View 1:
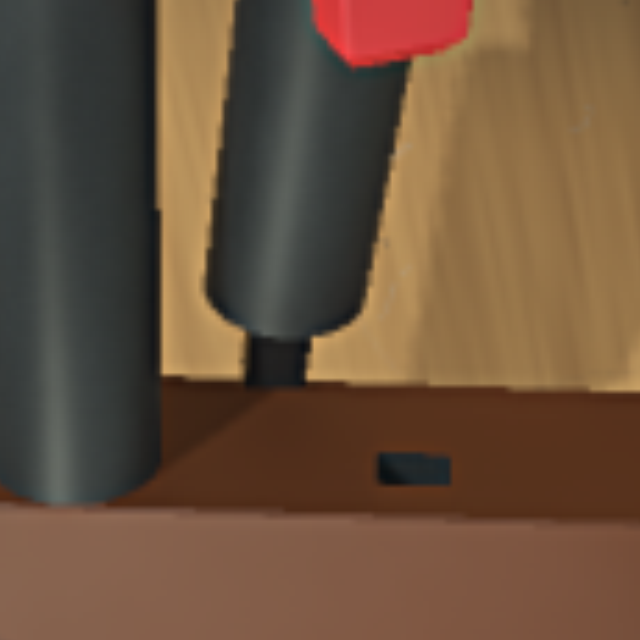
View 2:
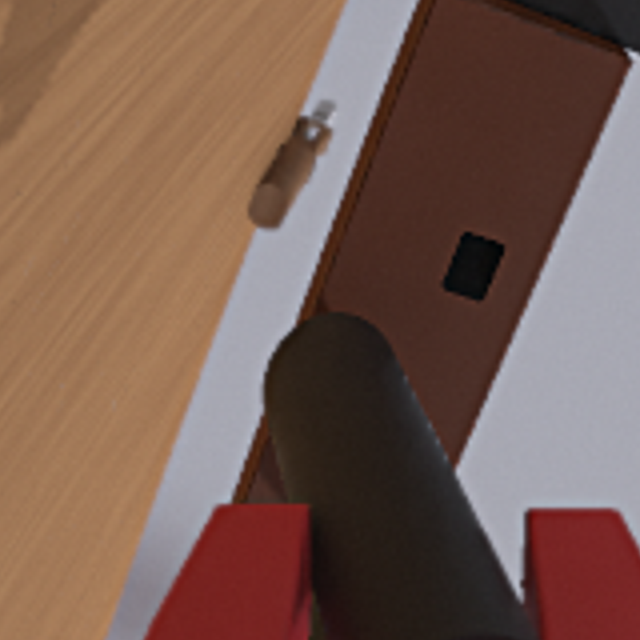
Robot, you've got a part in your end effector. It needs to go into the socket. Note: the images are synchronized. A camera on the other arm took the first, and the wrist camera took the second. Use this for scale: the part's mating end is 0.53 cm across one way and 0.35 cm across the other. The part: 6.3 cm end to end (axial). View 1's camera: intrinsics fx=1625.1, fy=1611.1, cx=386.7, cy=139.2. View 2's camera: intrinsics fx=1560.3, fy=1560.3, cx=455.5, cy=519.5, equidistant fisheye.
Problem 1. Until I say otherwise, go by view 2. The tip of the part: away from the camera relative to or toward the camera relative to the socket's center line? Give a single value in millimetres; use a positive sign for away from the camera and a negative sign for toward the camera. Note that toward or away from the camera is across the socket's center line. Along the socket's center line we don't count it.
+7.5

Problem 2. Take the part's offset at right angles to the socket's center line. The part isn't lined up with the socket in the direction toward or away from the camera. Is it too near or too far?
Too far

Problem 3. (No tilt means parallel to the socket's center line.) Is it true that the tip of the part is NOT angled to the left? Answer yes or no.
no

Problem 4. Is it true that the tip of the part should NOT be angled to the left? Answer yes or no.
yes

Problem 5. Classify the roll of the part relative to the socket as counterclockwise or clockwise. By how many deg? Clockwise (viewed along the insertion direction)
8.9° counterclockwise

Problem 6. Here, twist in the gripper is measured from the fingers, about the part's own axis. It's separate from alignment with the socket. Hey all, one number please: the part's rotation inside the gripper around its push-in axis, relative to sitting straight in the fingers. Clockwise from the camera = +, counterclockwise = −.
10.8°

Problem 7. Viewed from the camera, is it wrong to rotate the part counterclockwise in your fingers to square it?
No

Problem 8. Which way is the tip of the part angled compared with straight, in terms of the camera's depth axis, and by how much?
Away from the camera, 2.0°

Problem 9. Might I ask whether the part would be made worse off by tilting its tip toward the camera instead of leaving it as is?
No
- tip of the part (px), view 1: [272, 375]
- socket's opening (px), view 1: [413, 469]
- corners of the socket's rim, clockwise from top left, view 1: [375, 452], [449, 454], [451, 486], [376, 484]
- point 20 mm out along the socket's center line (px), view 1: [429, 258]
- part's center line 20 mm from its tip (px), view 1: [299, 195]
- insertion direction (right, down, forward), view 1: [-0.06, 0.89, 0.45]
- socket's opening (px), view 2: [473, 267]
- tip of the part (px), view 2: [315, 347]
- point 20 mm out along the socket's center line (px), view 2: [484, 352]
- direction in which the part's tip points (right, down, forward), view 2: [-0.21, -0.45, 0.87]
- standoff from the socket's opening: 1.2 mm
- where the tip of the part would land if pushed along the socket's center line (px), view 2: [315, 342]
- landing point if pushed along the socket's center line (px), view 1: [271, 385]

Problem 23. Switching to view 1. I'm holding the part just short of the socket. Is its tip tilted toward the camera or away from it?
Away from the camera.

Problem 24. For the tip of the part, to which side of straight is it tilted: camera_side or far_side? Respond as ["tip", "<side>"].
["tip", "far_side"]
